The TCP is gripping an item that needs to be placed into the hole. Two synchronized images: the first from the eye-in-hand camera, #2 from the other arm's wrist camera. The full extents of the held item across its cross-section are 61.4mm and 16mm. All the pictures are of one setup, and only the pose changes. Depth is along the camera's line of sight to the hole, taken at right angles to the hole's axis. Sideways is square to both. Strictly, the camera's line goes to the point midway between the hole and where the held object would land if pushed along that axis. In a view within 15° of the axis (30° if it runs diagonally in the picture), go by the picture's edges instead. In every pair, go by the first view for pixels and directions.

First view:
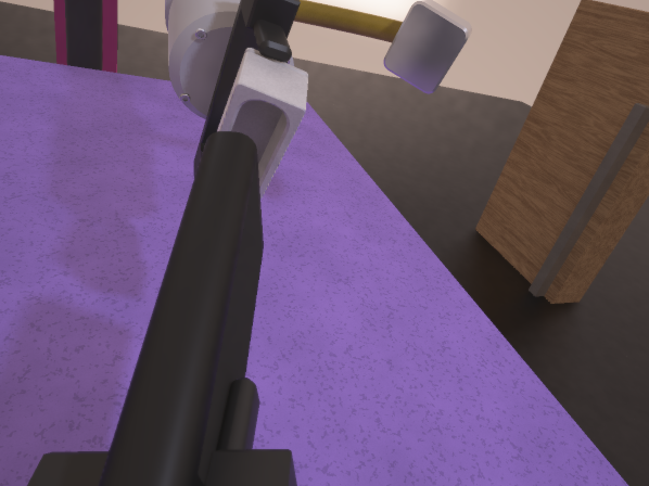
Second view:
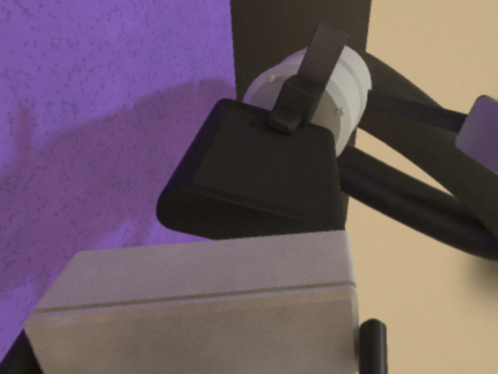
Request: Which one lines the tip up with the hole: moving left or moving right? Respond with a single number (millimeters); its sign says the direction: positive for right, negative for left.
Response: -1

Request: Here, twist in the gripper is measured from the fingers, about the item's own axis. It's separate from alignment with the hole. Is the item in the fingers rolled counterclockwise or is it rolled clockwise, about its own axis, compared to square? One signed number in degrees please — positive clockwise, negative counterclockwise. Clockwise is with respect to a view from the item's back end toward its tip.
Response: 6
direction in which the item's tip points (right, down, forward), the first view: [-0.01, -0.74, 0.67]

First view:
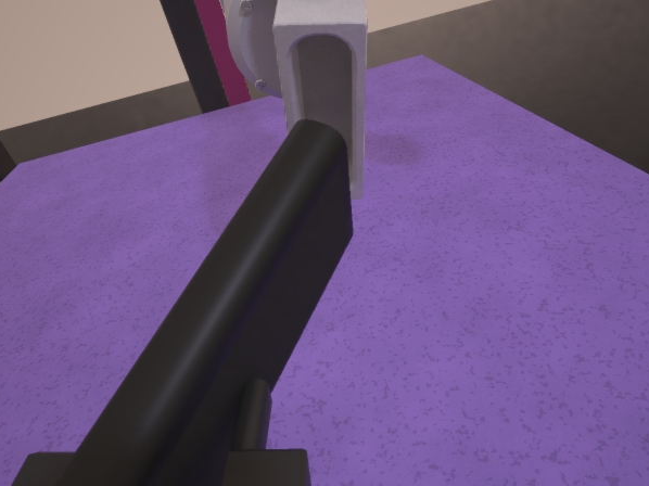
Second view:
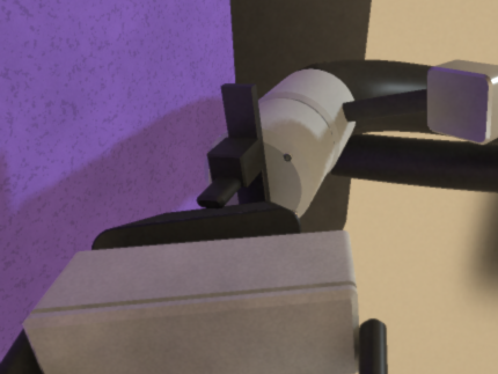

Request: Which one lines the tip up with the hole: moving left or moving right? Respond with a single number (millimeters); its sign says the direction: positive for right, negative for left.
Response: -1

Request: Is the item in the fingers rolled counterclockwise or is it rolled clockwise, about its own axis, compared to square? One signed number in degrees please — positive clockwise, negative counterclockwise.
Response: -2
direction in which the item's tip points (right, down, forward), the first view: [0.43, -0.80, 0.43]

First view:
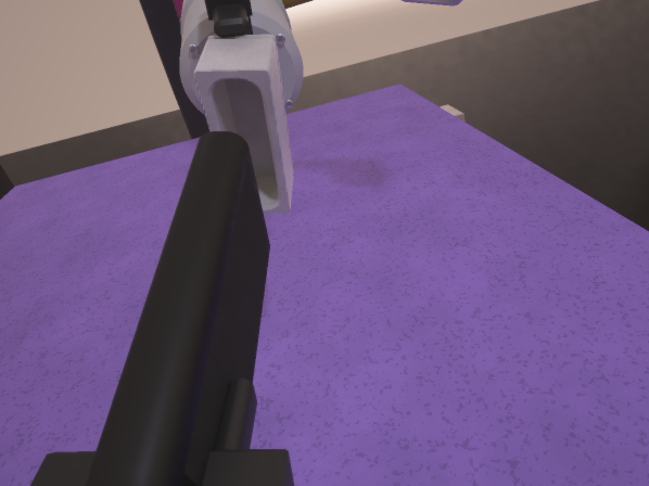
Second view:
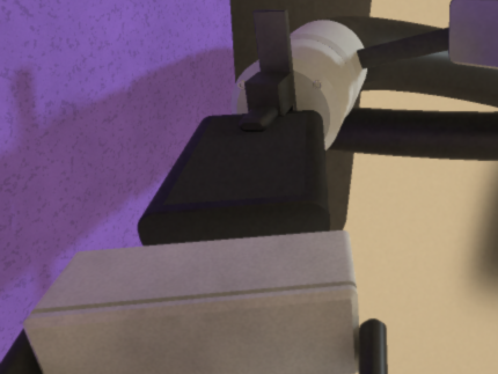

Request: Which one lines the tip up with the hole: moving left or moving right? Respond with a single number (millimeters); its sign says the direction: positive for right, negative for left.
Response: 0

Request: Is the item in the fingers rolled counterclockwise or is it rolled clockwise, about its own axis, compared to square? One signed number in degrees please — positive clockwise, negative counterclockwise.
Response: 0
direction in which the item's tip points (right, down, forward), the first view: [-0.01, -0.74, 0.67]

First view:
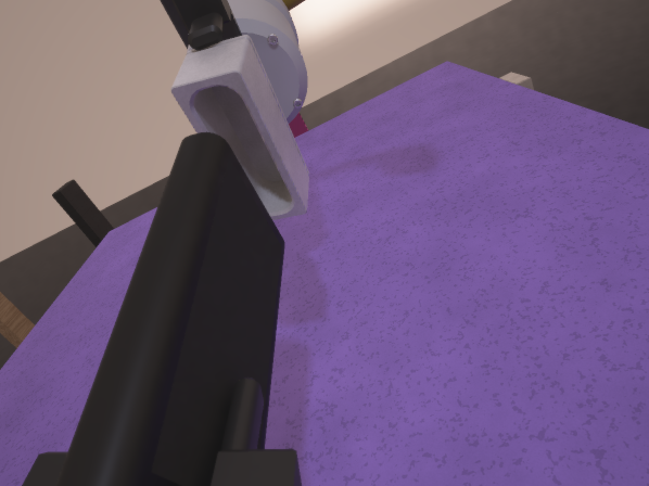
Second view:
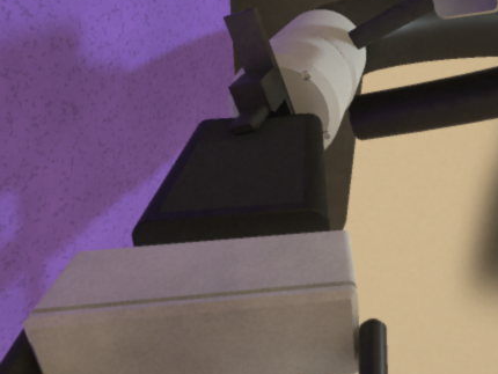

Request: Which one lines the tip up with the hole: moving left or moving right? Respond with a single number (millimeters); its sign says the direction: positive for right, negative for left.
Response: 0

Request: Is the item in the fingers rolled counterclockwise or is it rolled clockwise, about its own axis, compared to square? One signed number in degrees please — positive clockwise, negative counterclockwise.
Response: -14
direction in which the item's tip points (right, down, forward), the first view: [-0.01, -0.75, 0.67]

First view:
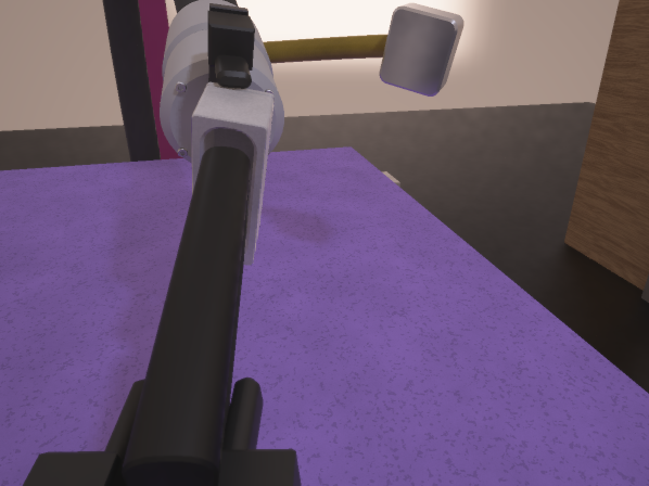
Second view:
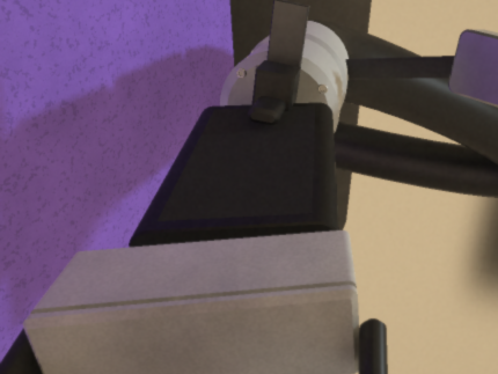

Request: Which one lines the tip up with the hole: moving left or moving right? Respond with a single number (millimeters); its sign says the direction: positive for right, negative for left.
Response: -1

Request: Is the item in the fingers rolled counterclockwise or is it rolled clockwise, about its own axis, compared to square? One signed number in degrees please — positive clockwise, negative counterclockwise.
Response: 12
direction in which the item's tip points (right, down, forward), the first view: [-0.09, -0.66, 0.75]

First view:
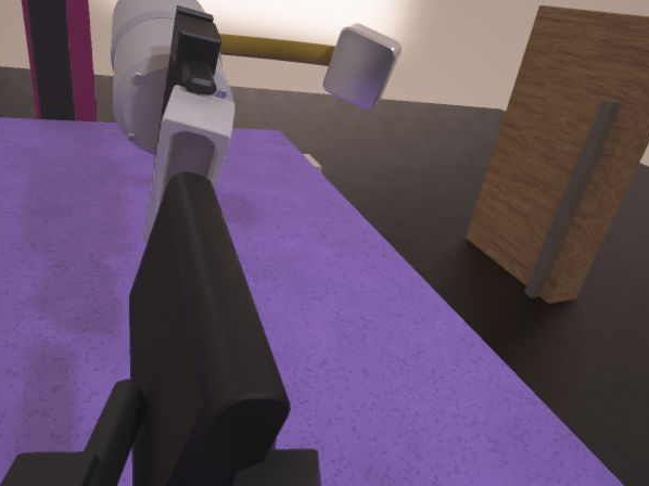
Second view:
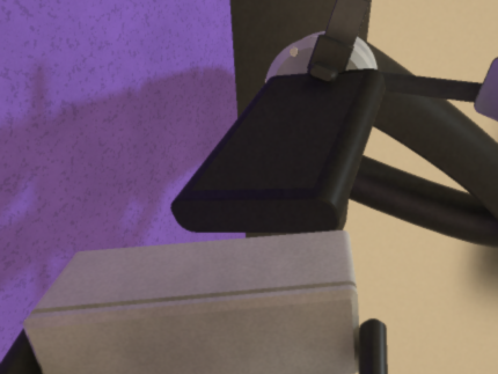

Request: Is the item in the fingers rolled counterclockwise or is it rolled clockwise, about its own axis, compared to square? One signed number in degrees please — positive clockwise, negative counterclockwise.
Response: 29
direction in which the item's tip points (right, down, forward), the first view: [-0.38, -0.50, 0.78]
